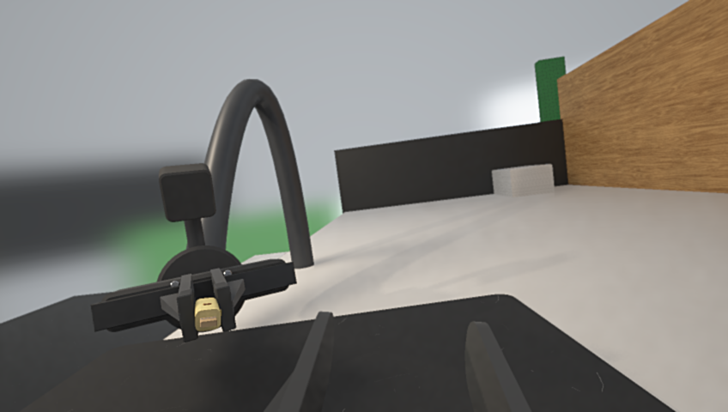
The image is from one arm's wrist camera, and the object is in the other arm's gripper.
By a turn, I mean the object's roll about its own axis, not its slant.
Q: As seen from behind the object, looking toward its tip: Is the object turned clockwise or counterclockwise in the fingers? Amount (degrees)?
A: Counterclockwise, 8.1°
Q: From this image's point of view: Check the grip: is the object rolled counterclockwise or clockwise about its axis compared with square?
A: Clockwise
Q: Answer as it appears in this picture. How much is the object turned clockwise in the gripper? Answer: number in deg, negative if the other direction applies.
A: 8.1
